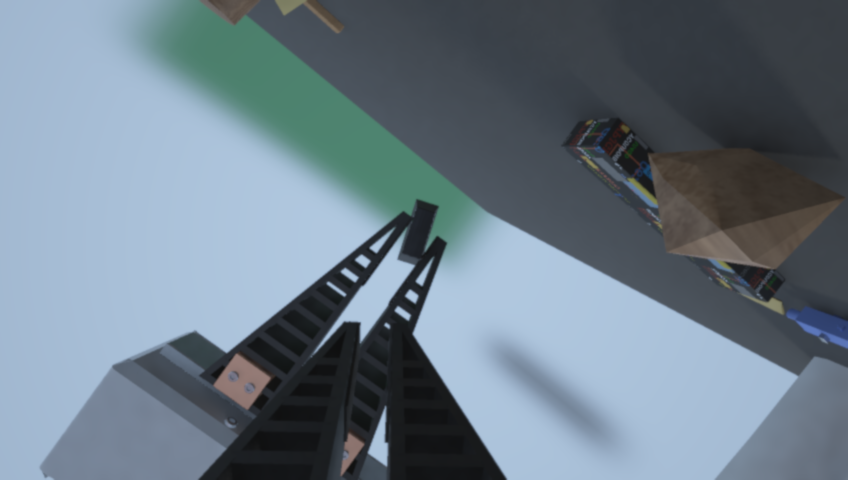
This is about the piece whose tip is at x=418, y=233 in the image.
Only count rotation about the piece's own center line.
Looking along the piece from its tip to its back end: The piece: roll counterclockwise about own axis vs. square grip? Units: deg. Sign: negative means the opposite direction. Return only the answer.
18.3
